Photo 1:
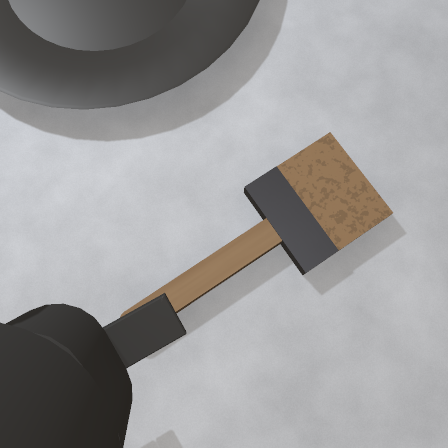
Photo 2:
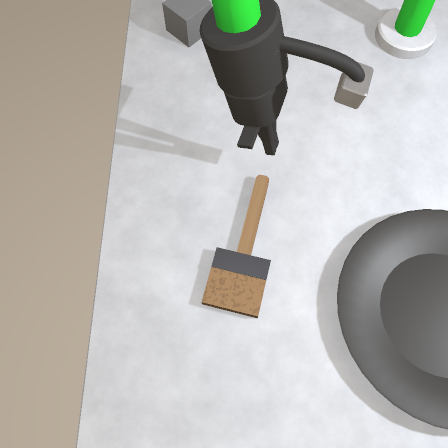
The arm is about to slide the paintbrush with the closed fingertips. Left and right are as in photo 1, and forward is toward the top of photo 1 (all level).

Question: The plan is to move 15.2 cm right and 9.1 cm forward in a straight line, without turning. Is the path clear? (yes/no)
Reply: yes
